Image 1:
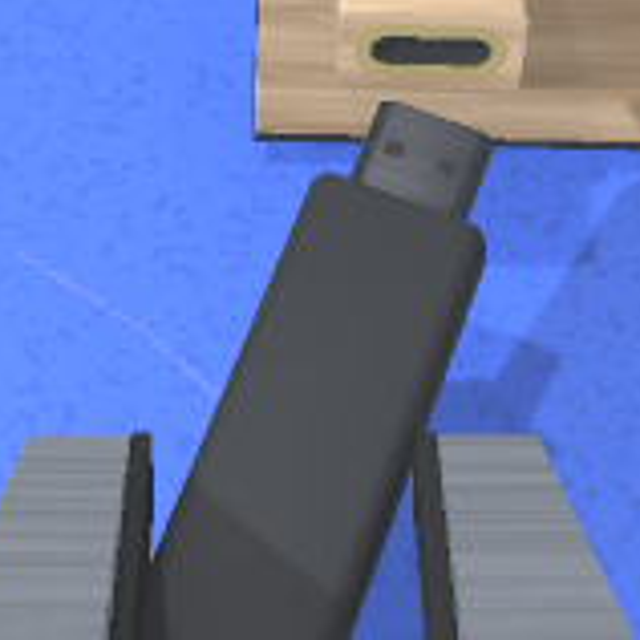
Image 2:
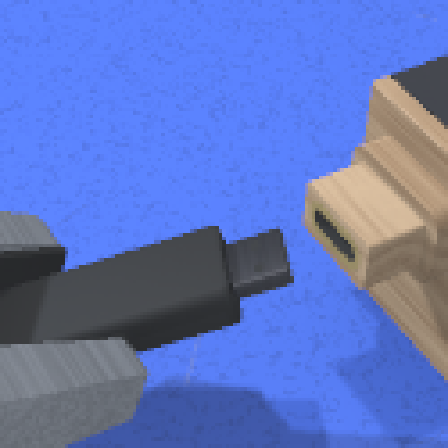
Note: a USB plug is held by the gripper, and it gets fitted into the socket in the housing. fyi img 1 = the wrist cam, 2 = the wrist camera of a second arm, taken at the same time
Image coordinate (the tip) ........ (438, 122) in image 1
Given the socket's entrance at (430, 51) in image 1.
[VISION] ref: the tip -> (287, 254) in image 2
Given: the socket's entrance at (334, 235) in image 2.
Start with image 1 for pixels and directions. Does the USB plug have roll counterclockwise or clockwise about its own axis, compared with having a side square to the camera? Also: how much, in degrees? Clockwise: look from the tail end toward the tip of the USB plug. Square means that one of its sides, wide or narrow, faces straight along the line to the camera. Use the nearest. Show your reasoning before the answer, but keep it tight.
Across its tip, its midline runs from (381, 102) to (496, 142)
Square to the camera, that would run from (381, 98) to (495, 146)
So it's rolled about 9° counterclockwise
So: counterclockwise, 9°

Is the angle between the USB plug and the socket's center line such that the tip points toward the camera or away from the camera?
toward

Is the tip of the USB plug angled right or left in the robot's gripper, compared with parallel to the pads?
right

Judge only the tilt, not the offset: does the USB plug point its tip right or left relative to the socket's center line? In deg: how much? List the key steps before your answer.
Tip at (438, 122)
30 mm back along its center line: (265, 562)
If it were straight, that would be at (471, 529)
The difference has a component of 214.7 px left
At about 17.47 px/mm, that's 214.7 / 17.47 = 12.3 mm
Its tail end leans asin(12.3 / 30) = 24° that way, so its tip points right
So: right, 24°

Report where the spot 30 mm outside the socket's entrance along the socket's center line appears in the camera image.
(461, 424)

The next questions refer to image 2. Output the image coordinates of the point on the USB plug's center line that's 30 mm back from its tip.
(48, 327)

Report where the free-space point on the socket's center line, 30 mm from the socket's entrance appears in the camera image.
(105, 325)

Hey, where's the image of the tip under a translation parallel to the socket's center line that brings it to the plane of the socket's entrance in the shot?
(334, 236)

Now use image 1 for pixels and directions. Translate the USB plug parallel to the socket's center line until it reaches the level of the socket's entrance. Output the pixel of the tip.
(432, 51)
